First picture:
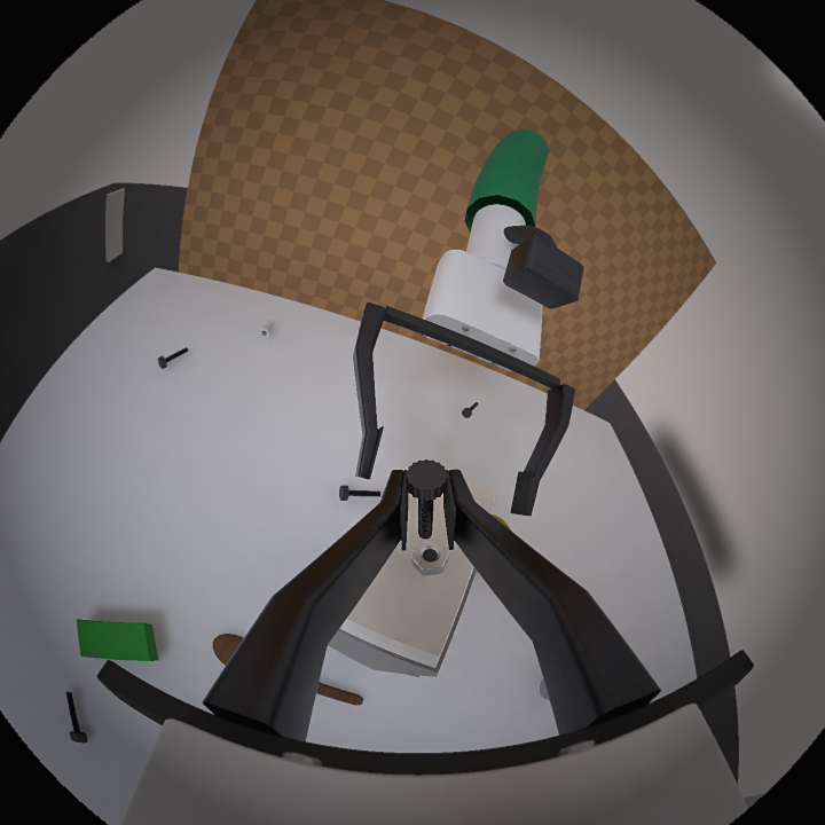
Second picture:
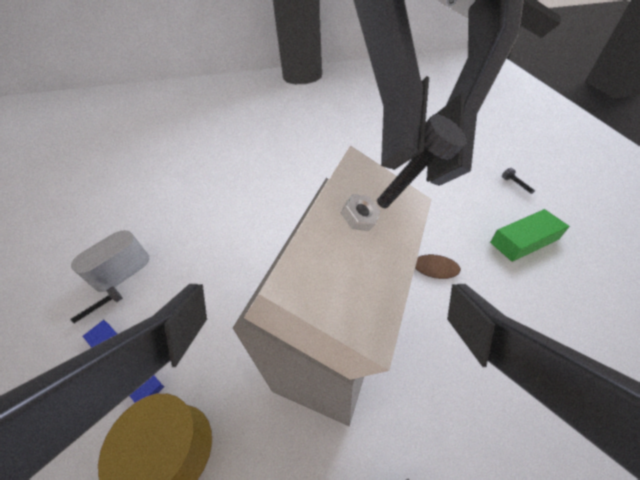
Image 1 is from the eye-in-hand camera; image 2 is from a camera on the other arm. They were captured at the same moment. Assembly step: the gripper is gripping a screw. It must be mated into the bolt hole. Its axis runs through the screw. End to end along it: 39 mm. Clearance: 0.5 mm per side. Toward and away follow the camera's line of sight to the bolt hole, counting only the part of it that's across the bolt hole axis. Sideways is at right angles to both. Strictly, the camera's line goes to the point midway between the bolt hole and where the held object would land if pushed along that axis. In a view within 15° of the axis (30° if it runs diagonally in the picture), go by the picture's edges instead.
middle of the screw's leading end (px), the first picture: (425, 533)
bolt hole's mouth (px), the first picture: (430, 554)
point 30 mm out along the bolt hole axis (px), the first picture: (432, 514)
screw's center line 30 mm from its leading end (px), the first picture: (426, 490)
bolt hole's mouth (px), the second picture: (364, 208)
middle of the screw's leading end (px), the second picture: (382, 203)
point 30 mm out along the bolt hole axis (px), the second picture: (404, 163)
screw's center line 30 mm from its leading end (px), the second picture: (430, 150)
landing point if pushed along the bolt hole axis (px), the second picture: (369, 217)
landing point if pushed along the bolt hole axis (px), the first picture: (424, 546)
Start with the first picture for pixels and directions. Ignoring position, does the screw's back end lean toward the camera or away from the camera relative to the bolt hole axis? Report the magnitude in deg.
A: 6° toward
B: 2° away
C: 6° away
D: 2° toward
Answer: D
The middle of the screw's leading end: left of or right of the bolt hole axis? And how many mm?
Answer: left, 2.5 mm
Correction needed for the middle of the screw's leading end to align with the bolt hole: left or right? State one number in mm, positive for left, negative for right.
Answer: -2.5
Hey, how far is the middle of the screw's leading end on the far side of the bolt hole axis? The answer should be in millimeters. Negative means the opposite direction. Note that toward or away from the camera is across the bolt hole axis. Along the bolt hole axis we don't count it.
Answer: 3.9
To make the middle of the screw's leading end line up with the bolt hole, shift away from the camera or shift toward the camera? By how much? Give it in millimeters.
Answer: toward, 3.9 mm
